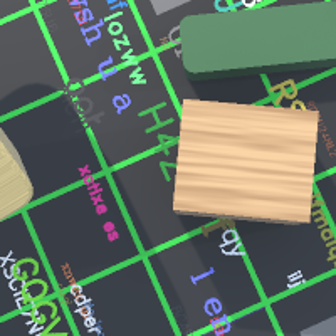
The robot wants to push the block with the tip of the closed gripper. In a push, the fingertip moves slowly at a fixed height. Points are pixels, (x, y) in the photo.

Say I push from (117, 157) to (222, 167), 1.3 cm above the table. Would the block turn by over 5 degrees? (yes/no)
no
